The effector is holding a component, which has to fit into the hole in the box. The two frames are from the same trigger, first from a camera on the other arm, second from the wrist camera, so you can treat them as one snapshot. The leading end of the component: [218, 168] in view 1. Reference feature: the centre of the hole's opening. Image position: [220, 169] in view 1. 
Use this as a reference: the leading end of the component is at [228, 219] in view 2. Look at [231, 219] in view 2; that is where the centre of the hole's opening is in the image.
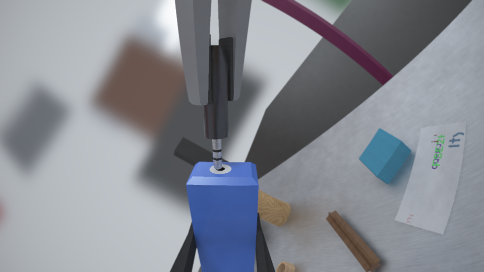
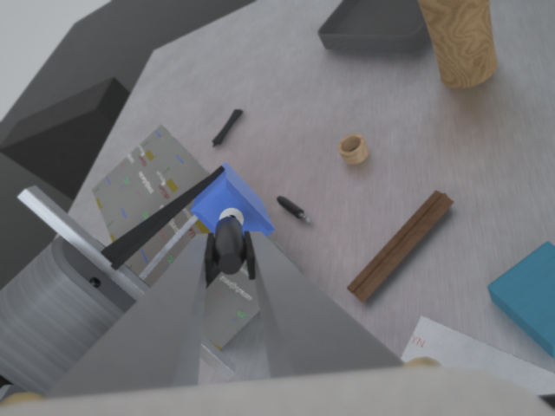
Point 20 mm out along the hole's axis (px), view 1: [218, 122]
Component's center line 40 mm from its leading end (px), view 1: [214, 67]
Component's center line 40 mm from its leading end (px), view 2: [229, 254]
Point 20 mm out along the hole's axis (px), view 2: [232, 234]
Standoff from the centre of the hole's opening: 0.08 cm
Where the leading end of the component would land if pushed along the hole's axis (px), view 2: [228, 219]
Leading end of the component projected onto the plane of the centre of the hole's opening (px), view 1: [218, 169]
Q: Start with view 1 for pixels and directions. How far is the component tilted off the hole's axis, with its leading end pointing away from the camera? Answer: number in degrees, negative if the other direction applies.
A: 0
